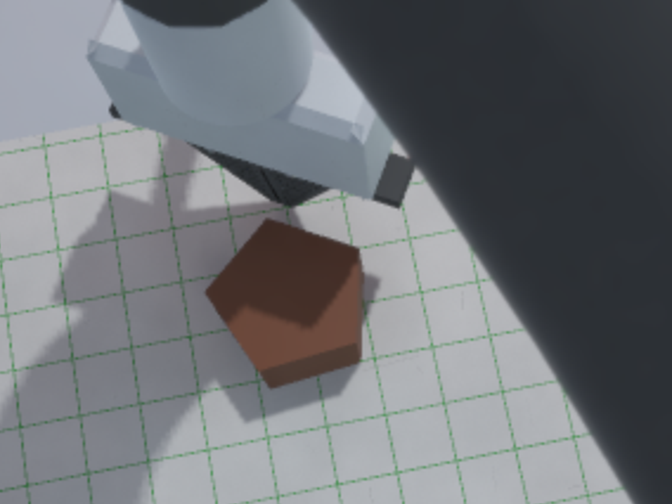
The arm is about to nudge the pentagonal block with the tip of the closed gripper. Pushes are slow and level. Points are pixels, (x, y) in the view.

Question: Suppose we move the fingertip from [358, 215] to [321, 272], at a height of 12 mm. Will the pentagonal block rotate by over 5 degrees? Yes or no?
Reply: No
